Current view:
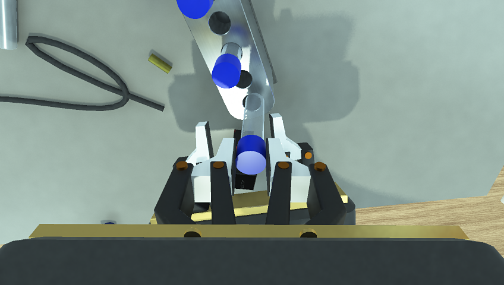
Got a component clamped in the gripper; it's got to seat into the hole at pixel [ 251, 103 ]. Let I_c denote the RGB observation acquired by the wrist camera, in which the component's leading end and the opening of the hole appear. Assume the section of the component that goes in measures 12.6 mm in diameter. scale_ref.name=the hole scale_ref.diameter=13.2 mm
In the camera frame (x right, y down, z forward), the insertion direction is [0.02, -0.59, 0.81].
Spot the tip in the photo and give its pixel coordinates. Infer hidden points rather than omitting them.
(254,100)
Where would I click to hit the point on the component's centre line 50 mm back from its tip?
(251,144)
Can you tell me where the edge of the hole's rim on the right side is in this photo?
(261,103)
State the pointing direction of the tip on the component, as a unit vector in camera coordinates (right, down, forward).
[0.03, -0.58, 0.81]
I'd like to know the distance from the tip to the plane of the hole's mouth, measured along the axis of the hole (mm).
9.1 mm
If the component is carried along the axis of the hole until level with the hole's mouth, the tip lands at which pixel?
(255,94)
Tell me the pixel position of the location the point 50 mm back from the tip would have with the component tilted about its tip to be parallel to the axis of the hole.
(253,145)
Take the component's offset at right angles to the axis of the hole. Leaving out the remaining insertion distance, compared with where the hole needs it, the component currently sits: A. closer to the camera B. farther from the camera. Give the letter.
A
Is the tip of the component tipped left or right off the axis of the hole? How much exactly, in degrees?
right, 0.7°
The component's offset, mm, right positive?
2.0 mm
